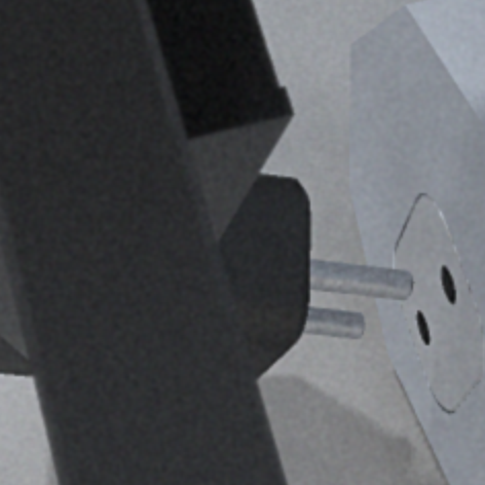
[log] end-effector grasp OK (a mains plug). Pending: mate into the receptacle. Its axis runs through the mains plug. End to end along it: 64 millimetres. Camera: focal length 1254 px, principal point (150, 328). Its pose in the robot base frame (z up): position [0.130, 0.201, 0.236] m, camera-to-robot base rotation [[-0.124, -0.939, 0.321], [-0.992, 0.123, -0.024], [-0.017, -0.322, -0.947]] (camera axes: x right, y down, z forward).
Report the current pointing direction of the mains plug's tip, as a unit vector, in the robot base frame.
[-0.16, -0.96, -0.22]
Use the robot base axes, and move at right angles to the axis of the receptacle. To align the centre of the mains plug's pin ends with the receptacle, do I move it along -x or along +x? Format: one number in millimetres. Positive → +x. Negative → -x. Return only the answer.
-2.0
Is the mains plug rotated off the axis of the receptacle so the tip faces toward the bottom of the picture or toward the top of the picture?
Down
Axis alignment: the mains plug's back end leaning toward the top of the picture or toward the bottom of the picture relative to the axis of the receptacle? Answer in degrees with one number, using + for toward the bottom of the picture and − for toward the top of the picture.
-20
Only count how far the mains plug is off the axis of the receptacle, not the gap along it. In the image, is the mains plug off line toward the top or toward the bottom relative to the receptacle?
Toward the top
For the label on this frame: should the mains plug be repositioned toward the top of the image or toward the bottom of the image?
Bottom
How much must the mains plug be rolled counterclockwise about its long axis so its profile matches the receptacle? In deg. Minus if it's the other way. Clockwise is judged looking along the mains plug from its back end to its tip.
2
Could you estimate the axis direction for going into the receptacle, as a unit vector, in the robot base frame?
[0.13, -0.99, 0.00]
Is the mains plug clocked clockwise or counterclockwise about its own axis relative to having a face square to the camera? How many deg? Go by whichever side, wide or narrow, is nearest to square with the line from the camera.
Counterclockwise, 21 degrees
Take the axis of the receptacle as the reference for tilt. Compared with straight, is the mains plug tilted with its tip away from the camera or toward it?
It's tilted with its tip away from the camera.
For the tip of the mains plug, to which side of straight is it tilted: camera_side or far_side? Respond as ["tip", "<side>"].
["tip", "far_side"]
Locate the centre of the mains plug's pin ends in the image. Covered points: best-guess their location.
(384, 307)
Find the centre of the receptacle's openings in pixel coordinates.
(435, 307)
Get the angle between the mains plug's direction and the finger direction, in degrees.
78 degrees
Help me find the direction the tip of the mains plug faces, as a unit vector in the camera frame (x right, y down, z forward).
[0.98, 0.11, 0.18]
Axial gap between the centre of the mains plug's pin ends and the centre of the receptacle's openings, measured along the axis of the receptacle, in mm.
7.4 mm
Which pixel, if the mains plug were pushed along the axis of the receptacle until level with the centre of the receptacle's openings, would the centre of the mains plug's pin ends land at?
(430, 295)
